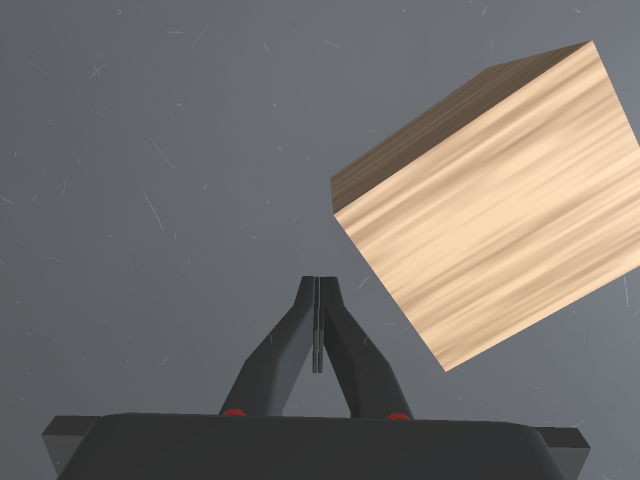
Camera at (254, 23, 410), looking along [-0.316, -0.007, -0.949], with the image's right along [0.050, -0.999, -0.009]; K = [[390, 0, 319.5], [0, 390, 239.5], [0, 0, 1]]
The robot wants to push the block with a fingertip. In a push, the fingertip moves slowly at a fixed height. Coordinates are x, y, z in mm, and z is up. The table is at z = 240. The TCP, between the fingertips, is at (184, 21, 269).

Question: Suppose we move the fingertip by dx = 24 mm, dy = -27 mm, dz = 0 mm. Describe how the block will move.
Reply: It slides along with almost no turn.

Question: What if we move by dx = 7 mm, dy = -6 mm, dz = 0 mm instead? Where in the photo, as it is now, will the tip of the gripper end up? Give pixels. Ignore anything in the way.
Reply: (335, 280)

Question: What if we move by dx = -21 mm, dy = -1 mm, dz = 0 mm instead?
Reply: (318, 340)

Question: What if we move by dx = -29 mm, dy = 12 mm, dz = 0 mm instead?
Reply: (288, 356)
